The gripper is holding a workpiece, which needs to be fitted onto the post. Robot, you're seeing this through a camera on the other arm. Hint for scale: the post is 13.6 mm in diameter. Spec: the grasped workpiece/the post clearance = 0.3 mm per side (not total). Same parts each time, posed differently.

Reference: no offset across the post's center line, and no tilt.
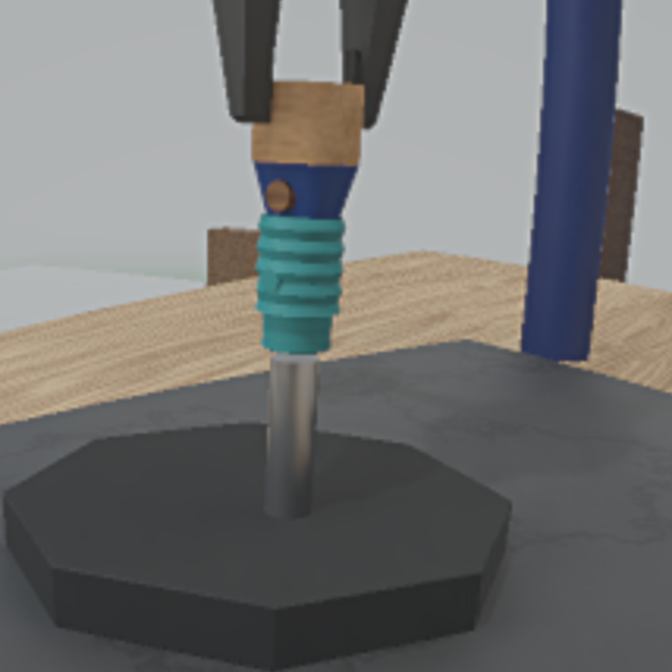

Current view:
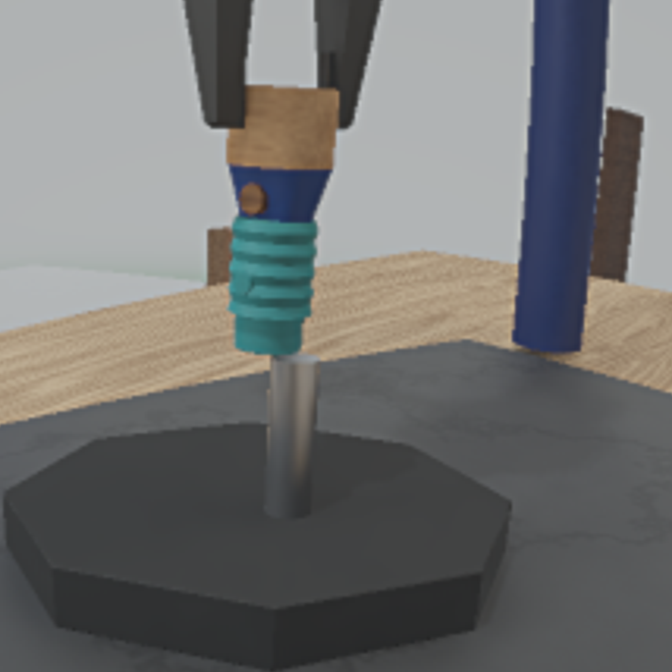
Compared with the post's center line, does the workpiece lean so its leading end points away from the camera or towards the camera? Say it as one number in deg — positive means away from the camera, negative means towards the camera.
1.5
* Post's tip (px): (295, 357)
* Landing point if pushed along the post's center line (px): (267, 353)

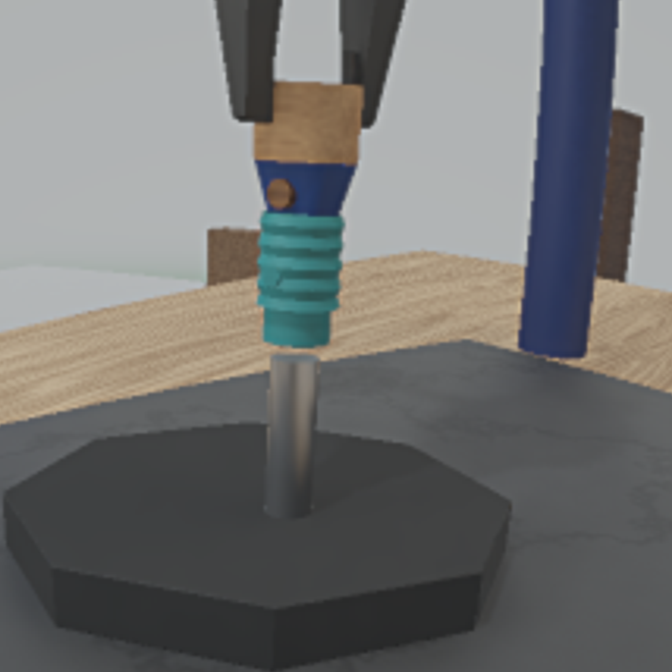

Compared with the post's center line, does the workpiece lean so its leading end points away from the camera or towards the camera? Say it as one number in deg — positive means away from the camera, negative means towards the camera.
0.0
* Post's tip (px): (295, 357)
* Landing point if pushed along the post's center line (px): (295, 351)

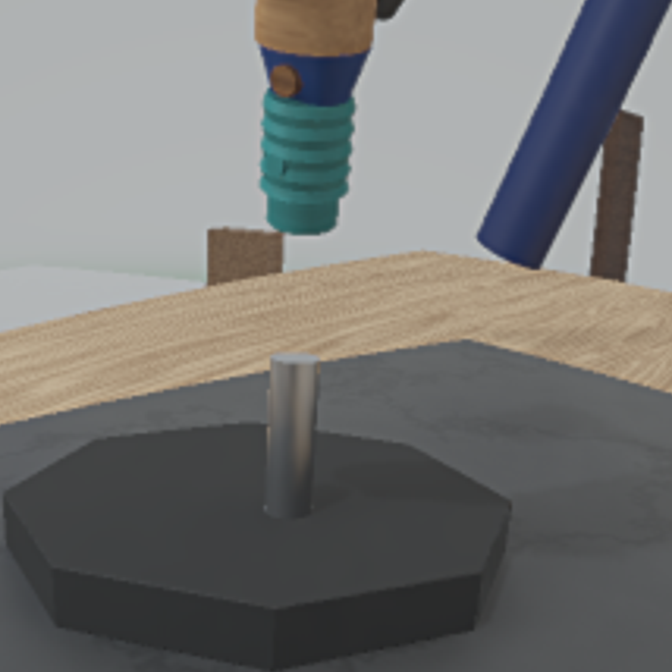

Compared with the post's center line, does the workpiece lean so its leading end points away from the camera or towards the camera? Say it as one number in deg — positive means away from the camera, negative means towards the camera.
20.8
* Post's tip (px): (295, 357)
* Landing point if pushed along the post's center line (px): (295, 357)

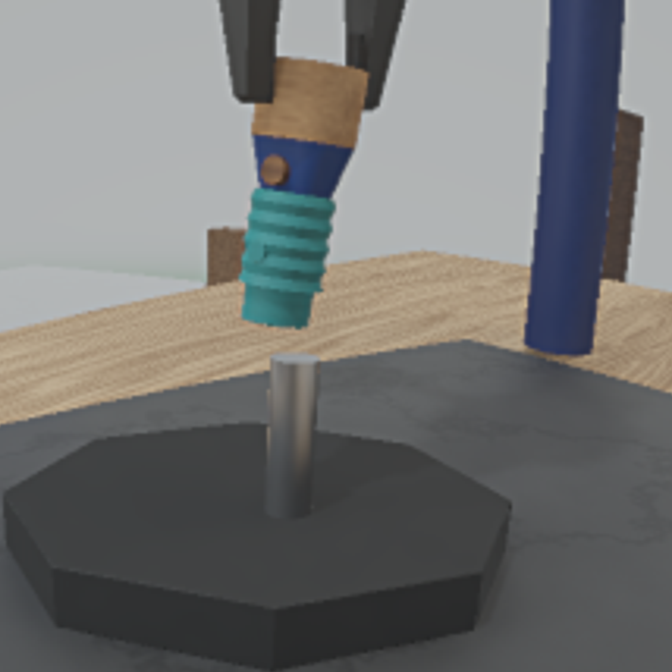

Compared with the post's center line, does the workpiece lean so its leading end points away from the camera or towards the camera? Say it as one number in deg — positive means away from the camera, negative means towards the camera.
-2.5
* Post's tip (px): (295, 357)
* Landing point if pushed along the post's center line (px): (273, 352)

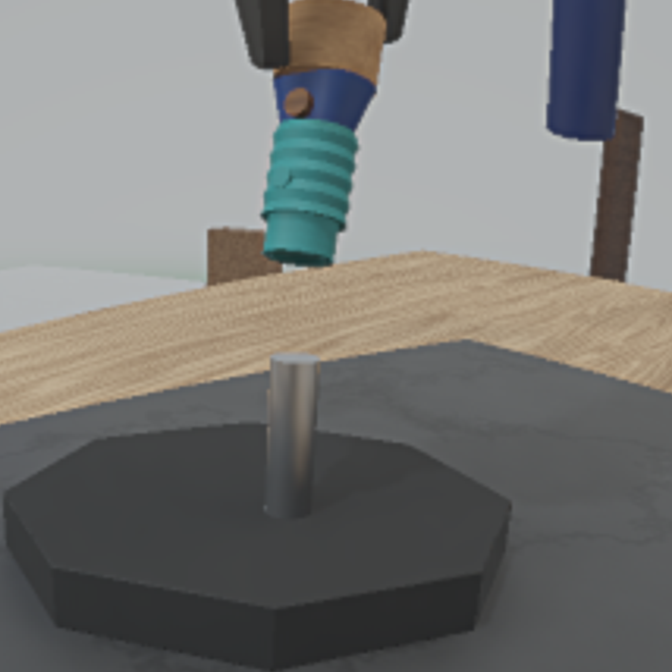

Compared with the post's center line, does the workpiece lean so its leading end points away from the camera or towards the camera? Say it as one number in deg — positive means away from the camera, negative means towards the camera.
-20.0
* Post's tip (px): (295, 357)
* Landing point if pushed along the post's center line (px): (293, 359)

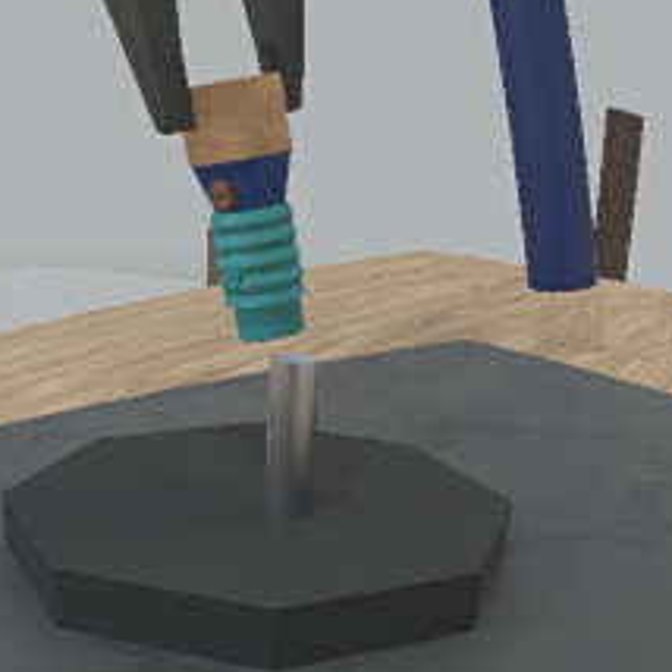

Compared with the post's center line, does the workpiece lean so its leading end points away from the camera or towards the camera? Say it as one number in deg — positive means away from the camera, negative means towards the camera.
1.3
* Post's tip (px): (295, 357)
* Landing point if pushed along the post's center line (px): (271, 349)

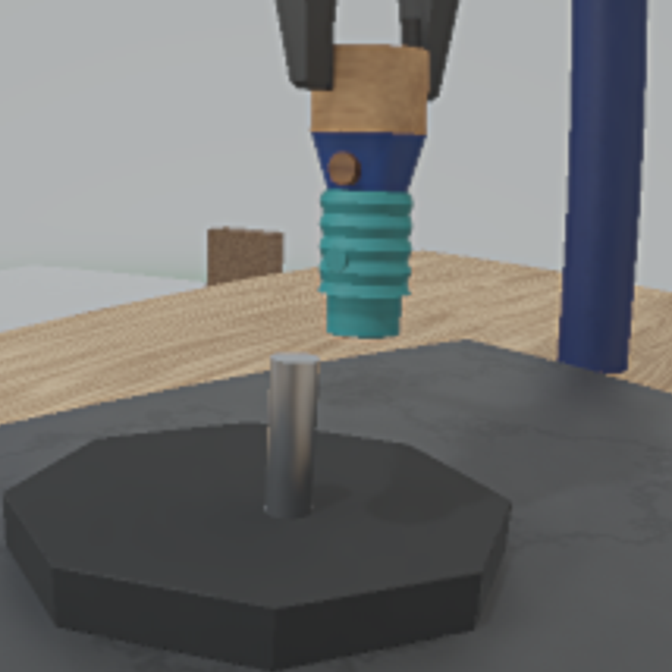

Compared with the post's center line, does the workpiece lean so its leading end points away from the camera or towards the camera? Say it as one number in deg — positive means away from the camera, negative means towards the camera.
-2.3
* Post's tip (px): (295, 357)
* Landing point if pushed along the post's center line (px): (360, 376)
